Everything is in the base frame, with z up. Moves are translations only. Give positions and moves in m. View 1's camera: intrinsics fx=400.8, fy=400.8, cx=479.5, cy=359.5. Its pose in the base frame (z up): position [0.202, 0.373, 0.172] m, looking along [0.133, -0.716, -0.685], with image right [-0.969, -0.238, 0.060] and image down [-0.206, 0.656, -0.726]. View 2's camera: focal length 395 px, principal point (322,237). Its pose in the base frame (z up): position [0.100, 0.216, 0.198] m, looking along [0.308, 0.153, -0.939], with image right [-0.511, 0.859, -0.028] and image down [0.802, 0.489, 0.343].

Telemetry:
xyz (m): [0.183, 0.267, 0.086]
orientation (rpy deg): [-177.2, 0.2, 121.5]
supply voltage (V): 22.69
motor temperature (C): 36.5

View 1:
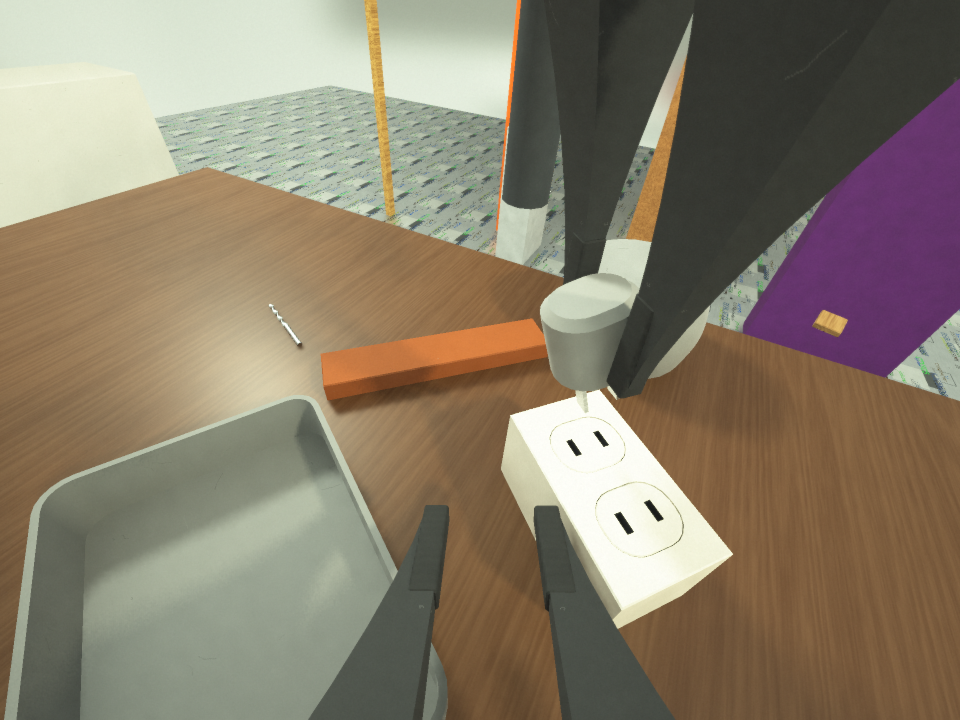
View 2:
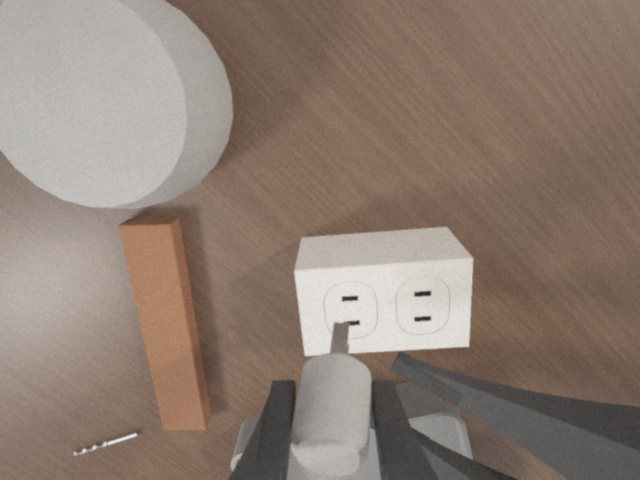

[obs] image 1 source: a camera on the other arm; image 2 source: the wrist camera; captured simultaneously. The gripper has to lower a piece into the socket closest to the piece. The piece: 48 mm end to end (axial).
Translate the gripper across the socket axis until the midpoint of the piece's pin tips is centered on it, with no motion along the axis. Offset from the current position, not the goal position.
[-0.001, 0.005, 0.000]

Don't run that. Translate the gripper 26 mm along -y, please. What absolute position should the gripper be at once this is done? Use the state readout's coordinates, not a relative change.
[0.183, 0.241, 0.086]
